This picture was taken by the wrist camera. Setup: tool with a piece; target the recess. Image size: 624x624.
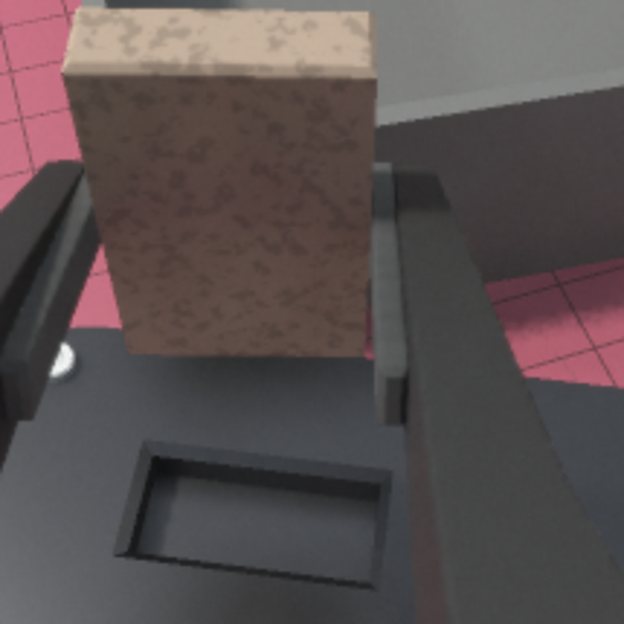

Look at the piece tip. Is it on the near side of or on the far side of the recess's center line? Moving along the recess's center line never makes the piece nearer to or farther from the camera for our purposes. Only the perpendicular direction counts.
Far side
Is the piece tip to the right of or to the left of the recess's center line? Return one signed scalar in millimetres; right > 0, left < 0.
0.9
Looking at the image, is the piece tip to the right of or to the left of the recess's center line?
Right
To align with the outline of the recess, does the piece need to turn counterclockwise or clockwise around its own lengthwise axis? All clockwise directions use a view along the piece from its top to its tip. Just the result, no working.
Clockwise
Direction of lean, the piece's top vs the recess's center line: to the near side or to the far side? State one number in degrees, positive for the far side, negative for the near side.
0
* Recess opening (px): [256, 512]
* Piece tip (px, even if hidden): [248, 328]
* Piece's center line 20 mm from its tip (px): [234, 172]
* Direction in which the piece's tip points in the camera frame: [-0.02, 0.64, 0.77]
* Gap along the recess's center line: 26.8 mm
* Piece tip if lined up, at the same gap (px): [241, 369]
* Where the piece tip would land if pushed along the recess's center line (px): [261, 474]
